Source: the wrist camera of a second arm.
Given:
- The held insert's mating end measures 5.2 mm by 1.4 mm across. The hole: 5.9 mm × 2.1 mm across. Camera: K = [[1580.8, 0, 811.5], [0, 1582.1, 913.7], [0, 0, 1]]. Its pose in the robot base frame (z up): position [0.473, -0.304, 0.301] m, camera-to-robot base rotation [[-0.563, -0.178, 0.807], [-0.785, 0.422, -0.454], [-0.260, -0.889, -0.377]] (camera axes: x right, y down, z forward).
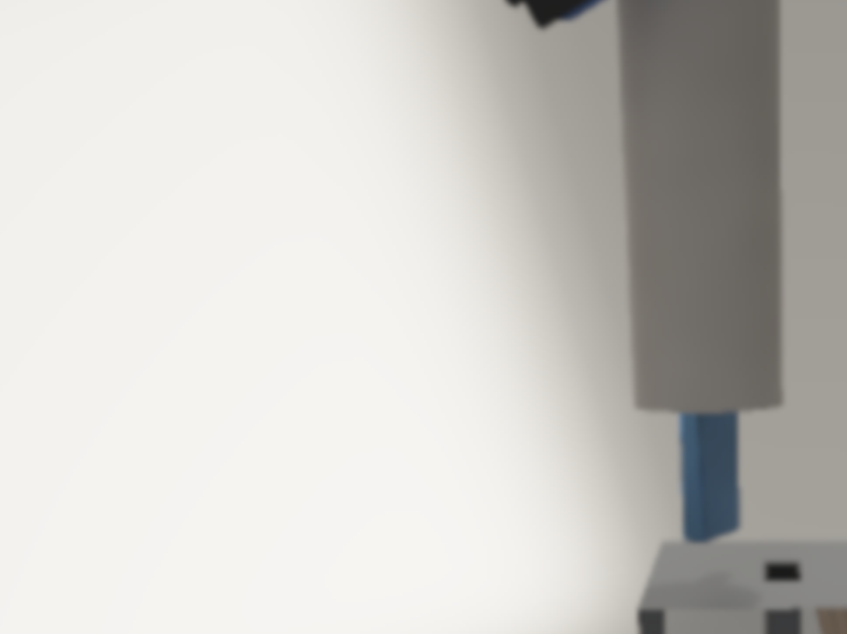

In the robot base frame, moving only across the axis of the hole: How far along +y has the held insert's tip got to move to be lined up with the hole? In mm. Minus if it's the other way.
-3.8
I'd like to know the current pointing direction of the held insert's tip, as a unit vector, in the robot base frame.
[0.14, 0.21, -0.97]
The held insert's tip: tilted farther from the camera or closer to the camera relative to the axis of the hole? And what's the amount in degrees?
closer, 1°
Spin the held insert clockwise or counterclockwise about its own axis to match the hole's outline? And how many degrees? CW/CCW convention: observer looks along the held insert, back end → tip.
counterclockwise, 23°
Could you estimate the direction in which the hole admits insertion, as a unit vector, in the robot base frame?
[0.16, 0.20, -0.97]
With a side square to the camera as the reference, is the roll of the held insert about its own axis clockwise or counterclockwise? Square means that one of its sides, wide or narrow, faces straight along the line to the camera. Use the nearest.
clockwise
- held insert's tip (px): [712, 535]
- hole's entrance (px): [782, 571]
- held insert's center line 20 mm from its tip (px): [702, 147]
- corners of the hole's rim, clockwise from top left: [764, 561], [799, 561], [801, 582], [763, 582]
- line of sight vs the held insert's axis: 81°
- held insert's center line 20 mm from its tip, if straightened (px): [701, 147]
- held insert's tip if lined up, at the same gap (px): [782, 531]
